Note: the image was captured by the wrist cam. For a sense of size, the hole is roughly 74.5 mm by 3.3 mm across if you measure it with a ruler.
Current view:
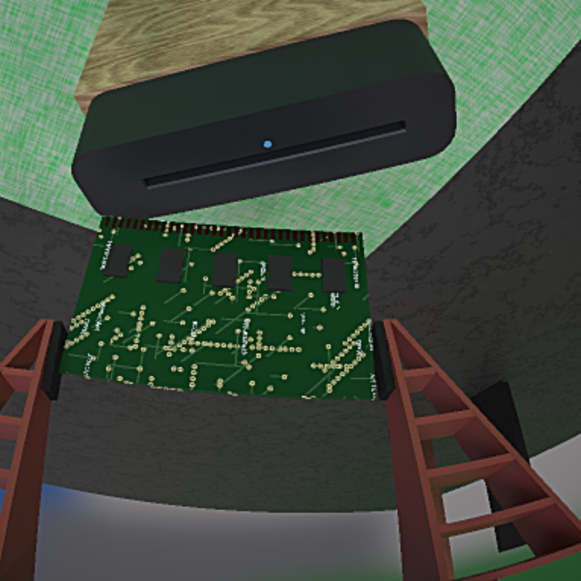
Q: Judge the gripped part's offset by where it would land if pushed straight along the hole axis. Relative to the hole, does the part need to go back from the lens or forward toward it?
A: Forward toward the lens, 14 mm.
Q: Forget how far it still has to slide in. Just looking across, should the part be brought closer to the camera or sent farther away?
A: closer
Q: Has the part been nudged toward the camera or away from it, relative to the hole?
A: Away from it
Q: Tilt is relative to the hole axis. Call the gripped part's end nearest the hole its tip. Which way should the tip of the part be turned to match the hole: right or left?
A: Left
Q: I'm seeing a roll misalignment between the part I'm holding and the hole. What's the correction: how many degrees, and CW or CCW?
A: 17° CCW
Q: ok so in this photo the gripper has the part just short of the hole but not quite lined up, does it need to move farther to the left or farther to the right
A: farther to the right
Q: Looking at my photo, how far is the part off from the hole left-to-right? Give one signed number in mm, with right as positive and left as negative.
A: -12 mm
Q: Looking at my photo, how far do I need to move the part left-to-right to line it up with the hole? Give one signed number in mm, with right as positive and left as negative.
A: +12 mm
